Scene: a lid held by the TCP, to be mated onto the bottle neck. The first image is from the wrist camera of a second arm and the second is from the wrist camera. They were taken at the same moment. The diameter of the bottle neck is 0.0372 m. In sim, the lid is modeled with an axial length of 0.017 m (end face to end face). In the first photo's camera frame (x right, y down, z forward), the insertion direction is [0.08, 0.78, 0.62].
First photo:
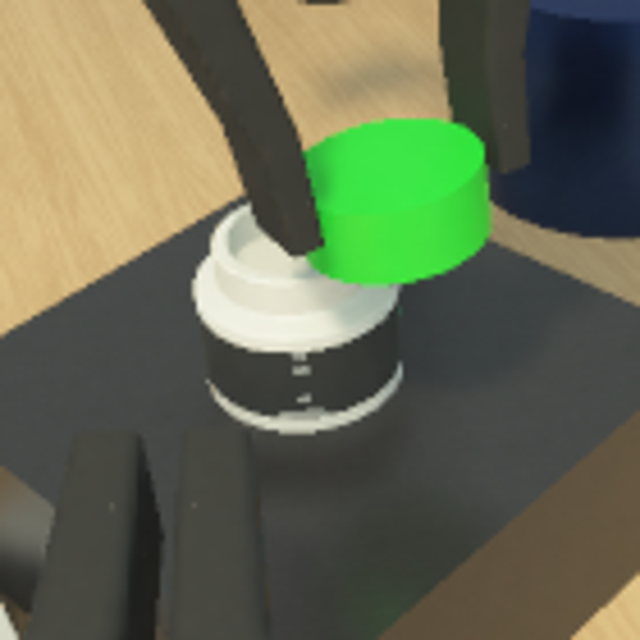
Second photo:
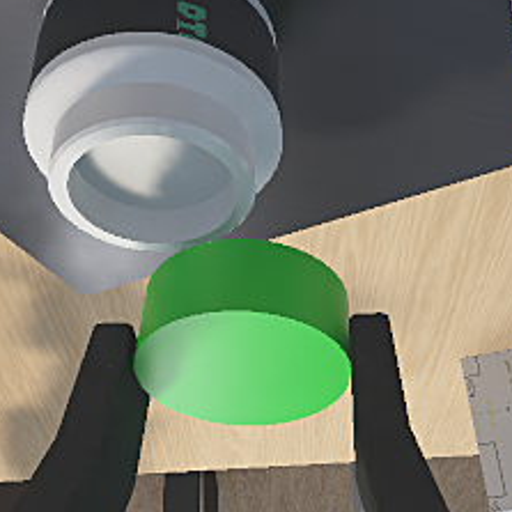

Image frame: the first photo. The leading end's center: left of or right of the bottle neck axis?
right
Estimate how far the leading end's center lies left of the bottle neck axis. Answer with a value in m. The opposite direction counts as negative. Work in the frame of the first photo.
-0.023
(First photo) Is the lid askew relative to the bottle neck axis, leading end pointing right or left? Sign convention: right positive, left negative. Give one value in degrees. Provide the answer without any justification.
6
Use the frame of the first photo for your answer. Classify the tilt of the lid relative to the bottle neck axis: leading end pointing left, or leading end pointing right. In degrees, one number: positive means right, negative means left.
6
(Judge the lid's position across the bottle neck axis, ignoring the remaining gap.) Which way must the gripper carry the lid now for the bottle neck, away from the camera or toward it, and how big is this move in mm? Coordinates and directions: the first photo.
Away from the camera, 17 mm.
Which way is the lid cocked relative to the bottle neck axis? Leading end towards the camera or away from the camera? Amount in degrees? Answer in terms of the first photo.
3° towards
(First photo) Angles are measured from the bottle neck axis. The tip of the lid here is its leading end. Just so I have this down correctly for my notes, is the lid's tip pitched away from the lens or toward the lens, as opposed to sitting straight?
Toward
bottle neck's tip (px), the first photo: (291, 234)
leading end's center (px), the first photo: (396, 232)
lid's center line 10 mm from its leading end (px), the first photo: (389, 192)
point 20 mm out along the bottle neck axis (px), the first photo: (283, 158)
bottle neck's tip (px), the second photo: (154, 194)
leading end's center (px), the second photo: (248, 304)
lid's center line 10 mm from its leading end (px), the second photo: (245, 345)
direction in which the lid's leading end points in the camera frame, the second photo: [-0.01, -0.78, 0.63]
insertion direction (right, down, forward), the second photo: [-0.08, -0.83, 0.55]
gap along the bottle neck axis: 0.010 m
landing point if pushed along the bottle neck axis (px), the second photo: (247, 265)
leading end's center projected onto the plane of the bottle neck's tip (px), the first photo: (398, 269)
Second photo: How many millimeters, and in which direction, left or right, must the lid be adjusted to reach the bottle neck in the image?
18 mm, left
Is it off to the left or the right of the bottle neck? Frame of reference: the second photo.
right
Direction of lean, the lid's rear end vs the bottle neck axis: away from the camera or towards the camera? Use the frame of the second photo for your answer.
towards
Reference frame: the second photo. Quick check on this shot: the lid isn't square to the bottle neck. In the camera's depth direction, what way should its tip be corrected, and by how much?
Toward the camera, 5°
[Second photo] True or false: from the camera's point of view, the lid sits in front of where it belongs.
False
